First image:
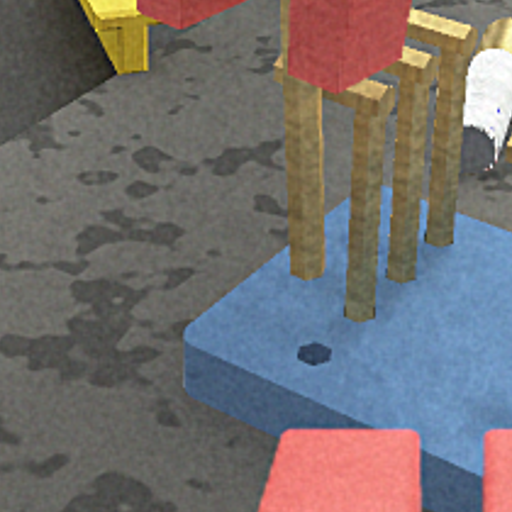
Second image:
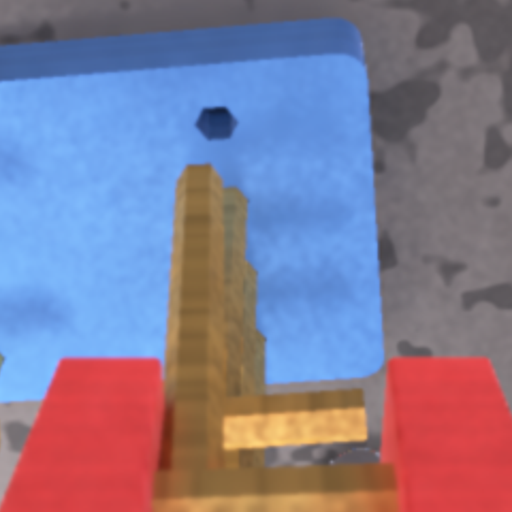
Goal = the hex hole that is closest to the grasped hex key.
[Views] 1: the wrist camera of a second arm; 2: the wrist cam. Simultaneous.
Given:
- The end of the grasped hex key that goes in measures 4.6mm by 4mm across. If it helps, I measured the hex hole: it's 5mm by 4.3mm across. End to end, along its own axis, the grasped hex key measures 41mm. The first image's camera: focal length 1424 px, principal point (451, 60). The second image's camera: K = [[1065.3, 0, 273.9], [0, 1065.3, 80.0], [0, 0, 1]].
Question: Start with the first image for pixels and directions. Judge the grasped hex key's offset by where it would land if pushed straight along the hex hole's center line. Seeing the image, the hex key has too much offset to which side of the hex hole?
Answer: The left

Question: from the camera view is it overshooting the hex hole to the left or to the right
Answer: to the left

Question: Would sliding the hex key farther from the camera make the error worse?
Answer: No

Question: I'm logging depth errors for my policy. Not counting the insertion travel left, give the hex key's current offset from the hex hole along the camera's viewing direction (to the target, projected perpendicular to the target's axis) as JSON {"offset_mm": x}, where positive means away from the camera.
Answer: {"offset_mm": -2.9}

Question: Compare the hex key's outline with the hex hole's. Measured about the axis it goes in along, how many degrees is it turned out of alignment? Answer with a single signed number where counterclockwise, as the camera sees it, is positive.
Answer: -5 degrees

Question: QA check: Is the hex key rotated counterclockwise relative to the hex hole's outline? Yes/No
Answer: No

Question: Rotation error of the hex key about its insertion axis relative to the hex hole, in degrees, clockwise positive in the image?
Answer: +5

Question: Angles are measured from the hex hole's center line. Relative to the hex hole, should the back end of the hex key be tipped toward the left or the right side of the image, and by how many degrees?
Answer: Toward the right side, 3 degrees
